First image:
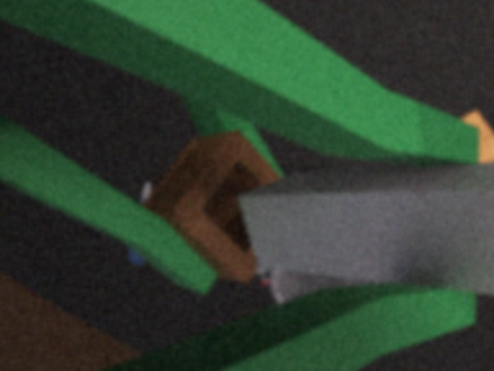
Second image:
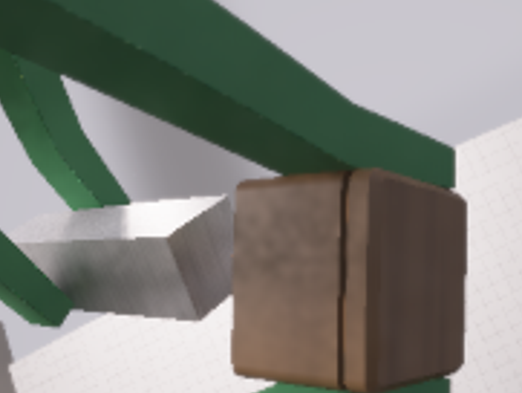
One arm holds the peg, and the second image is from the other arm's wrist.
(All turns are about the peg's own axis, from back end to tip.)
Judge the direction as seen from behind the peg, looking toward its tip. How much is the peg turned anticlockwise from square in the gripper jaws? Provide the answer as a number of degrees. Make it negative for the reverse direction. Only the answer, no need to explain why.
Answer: 21
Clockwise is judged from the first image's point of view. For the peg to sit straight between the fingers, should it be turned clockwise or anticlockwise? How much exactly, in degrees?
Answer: 21° clockwise
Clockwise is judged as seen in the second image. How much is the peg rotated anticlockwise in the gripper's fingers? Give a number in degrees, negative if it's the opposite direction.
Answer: -21
